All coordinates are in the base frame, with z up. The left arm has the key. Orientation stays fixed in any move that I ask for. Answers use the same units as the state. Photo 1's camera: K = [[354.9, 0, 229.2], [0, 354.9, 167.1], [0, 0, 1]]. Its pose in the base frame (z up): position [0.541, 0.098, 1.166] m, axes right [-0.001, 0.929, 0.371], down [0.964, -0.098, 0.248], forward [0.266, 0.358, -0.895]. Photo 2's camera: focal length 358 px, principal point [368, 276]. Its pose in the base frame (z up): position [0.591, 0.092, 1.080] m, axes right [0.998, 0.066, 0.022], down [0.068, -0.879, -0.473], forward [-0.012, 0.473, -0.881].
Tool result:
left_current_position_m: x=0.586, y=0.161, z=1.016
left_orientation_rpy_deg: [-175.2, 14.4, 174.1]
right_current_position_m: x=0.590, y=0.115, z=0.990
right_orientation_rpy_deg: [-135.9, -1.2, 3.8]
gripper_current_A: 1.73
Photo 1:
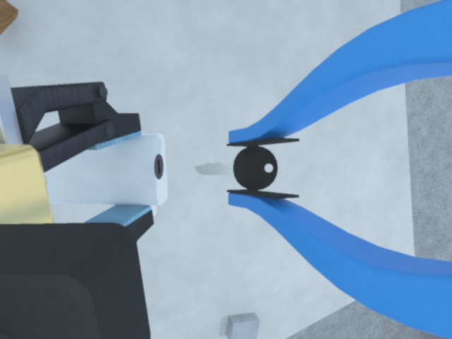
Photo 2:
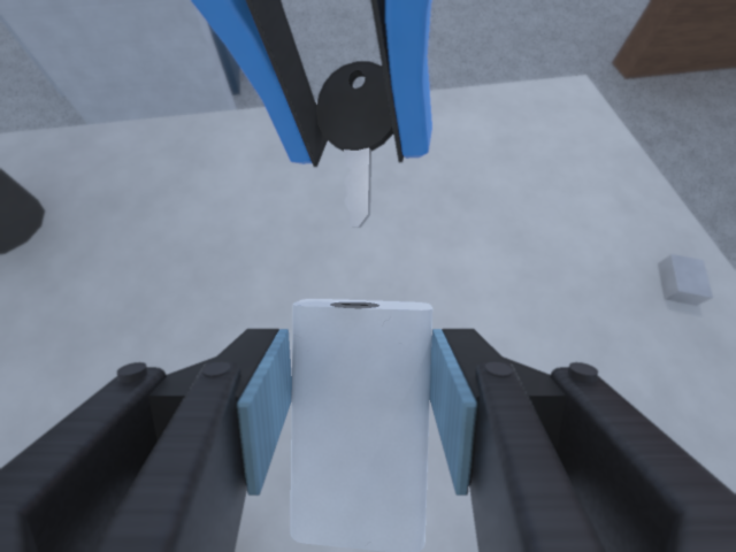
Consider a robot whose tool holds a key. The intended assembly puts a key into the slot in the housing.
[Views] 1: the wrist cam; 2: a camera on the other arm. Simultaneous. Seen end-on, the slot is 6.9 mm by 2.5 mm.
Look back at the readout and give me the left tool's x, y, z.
x=0.586, y=0.161, z=1.016
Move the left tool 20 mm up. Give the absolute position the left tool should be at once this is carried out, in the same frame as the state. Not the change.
x=0.586, y=0.161, z=1.036
